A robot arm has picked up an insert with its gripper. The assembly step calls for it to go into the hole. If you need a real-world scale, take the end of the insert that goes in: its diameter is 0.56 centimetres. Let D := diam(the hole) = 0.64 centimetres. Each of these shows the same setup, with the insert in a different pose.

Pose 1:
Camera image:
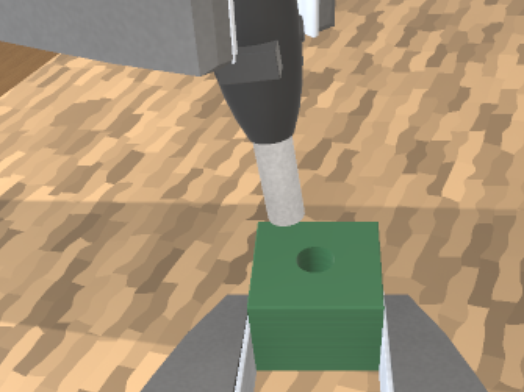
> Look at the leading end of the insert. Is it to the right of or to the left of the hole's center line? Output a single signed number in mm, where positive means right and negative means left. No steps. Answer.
-4
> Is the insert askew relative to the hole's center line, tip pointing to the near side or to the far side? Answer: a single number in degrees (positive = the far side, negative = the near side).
-6
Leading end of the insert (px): [286, 216]
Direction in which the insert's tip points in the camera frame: [0.11, 0.73, 0.67]
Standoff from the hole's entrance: 10 mm

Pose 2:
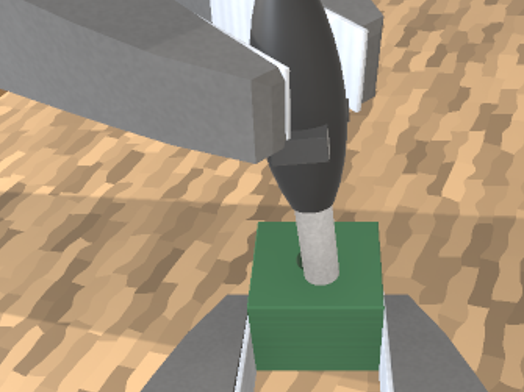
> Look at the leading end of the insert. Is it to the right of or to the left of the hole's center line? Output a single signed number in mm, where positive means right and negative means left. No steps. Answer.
1
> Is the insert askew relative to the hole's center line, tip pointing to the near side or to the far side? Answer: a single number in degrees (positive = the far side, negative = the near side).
-6
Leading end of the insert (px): [322, 274]
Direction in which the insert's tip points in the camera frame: [0.09, 0.74, 0.67]
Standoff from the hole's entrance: 1 mm

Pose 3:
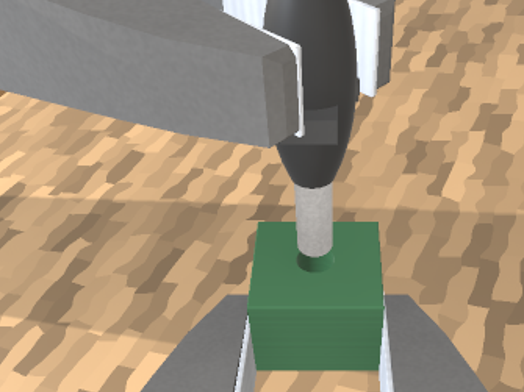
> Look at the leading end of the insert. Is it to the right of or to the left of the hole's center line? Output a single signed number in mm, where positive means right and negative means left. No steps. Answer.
0
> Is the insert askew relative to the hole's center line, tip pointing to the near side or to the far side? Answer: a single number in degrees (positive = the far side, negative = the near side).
0
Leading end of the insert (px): [315, 245]
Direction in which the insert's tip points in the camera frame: [0.00, 0.66, 0.75]
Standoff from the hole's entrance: 3 mm

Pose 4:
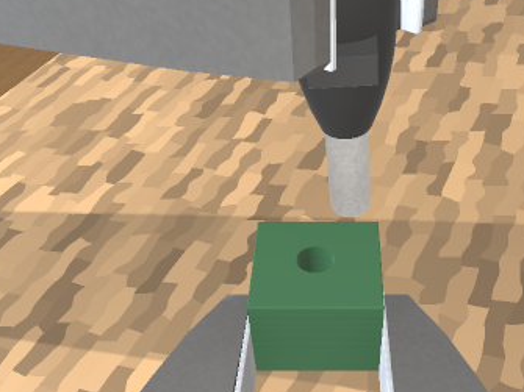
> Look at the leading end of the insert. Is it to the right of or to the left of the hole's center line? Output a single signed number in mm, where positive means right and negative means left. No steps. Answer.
5
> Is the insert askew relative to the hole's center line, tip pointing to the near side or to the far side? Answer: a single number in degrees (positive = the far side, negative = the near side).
5
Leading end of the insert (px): [350, 204]
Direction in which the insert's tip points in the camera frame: [0.06, 0.59, 0.81]
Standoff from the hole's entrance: 15 mm

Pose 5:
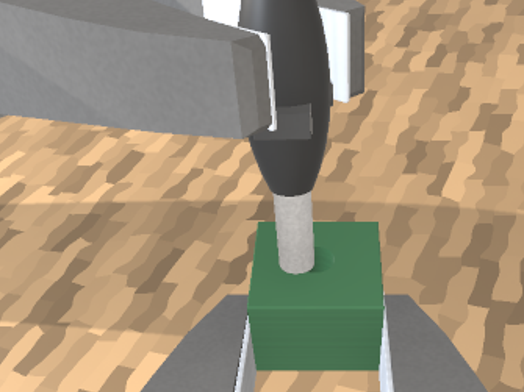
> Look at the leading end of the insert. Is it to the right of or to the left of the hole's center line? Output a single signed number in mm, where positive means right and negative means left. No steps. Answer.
-3
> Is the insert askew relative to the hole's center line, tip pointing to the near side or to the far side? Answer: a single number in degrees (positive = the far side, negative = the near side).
-10
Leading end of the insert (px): [297, 264]
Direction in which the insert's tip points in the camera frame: [0.02, 0.78, 0.62]
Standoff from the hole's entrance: 2 mm

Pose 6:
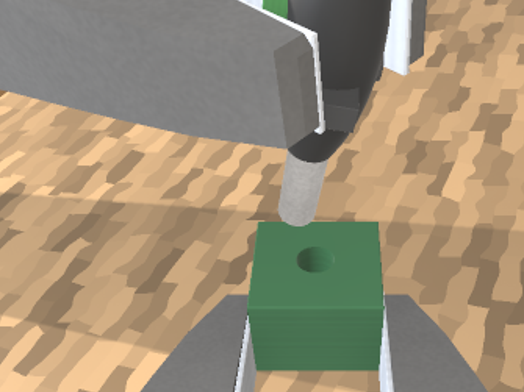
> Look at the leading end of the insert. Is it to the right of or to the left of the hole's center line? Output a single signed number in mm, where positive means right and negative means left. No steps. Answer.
-3
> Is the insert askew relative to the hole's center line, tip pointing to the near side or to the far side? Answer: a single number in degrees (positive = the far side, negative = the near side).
11
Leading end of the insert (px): [296, 212]
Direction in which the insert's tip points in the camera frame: [-0.18, 0.51, 0.84]
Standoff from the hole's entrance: 11 mm

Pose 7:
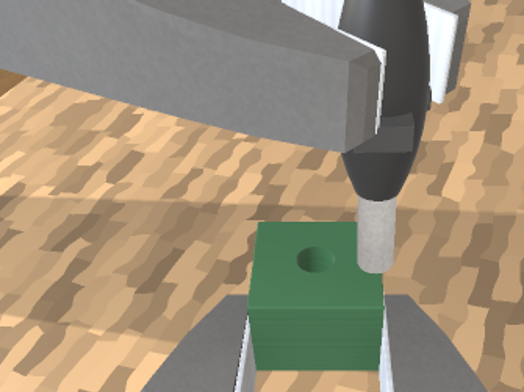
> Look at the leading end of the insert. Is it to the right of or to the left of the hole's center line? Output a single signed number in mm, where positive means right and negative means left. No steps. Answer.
10
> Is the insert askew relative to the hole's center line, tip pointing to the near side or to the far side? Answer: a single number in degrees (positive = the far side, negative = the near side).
-4
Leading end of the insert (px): [375, 262]
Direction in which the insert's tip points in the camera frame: [0.02, 0.71, 0.70]
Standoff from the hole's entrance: 3 mm

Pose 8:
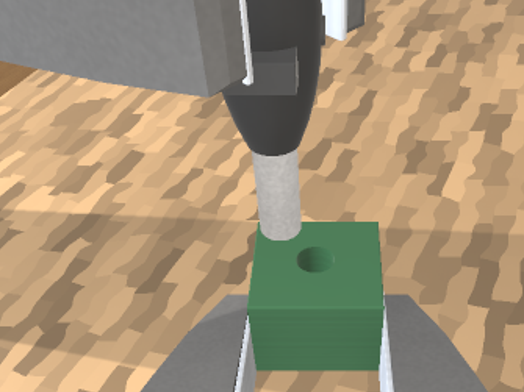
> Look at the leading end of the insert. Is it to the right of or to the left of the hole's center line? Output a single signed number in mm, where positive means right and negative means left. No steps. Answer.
-5
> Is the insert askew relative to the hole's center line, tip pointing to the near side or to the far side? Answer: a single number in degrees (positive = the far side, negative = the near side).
0
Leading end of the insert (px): [281, 228]
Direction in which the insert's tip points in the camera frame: [0.00, 0.66, 0.75]
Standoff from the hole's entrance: 15 mm
